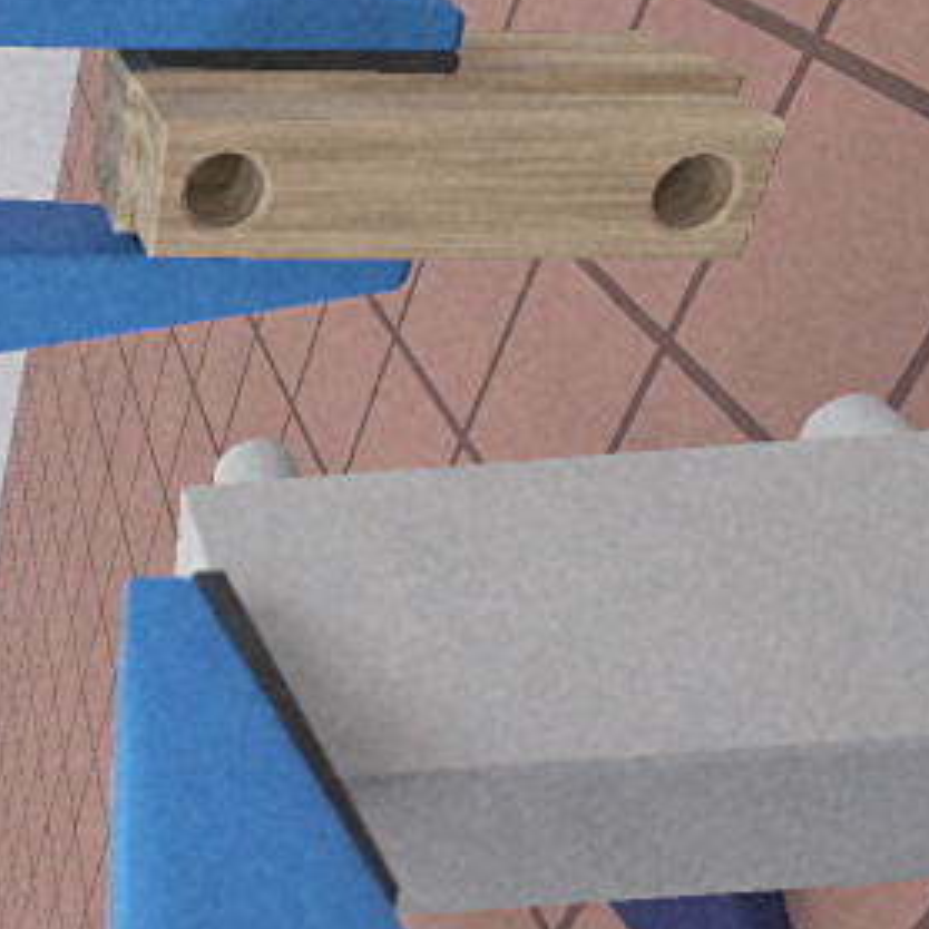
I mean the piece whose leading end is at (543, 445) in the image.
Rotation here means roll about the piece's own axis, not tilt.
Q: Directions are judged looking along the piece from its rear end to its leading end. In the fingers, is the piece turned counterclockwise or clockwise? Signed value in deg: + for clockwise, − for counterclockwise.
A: -4.4
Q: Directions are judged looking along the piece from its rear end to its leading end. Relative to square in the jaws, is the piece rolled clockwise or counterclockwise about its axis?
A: Counterclockwise
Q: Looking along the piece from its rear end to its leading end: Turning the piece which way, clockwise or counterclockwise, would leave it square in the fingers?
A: Clockwise
